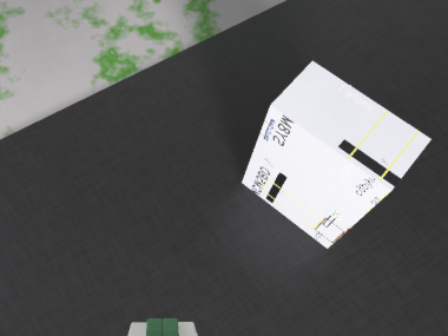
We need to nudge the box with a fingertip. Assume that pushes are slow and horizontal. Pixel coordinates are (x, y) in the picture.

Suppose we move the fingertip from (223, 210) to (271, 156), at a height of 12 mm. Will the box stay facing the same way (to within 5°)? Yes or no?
No
